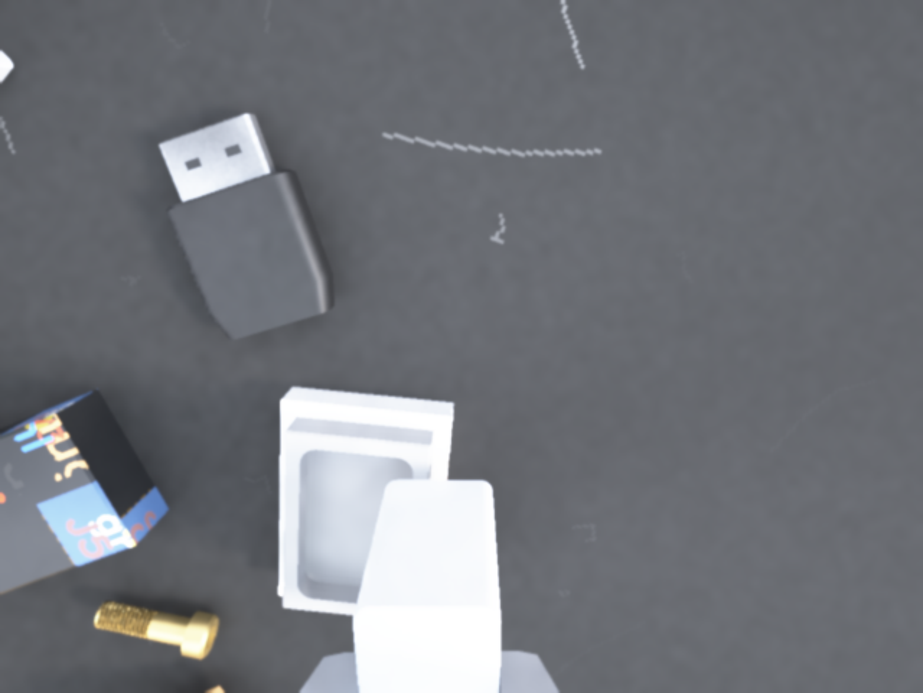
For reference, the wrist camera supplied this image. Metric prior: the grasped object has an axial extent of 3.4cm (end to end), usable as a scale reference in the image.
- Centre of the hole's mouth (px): [353, 531]
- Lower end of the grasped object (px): [439, 552]
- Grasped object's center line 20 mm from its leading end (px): [434, 627]
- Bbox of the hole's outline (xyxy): [296, 447, 414, 608]
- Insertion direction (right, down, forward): [0.04, -0.28, 0.96]
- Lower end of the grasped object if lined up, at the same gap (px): [351, 536]
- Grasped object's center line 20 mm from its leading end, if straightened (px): [430, 625]
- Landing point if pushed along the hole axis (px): [440, 547]
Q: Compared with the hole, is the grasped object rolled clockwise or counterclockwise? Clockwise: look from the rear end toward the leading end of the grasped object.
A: Counterclockwise
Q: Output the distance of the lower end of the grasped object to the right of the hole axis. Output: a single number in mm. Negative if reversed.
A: +17.1
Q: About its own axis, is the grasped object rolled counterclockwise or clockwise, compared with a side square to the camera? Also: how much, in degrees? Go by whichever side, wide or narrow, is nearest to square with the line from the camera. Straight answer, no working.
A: 5° counterclockwise
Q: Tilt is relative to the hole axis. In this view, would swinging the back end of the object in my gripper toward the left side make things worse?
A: No
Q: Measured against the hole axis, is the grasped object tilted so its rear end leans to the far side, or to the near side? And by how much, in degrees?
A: 1° to the far side
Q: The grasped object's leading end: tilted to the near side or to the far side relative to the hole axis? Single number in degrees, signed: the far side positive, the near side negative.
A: -1
